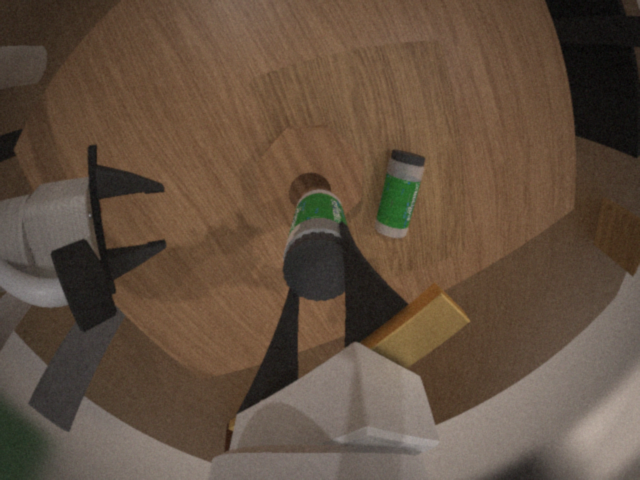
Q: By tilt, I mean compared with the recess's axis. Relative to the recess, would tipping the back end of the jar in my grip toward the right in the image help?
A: Yes
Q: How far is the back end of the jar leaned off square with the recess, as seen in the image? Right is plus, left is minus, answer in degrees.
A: -5°
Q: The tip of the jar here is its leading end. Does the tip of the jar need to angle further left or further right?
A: Further left
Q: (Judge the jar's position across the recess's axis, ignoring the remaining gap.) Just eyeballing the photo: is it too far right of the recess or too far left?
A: It's too far right.
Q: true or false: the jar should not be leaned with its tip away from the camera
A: true
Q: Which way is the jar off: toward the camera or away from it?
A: Away from the camera, 7.4 mm.
